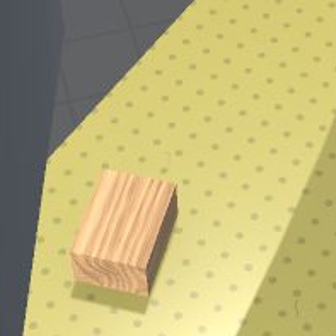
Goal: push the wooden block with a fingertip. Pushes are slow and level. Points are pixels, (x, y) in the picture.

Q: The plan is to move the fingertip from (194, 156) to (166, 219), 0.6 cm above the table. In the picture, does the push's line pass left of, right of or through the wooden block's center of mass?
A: Right of it

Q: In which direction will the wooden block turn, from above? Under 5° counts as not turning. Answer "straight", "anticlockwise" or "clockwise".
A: clockwise
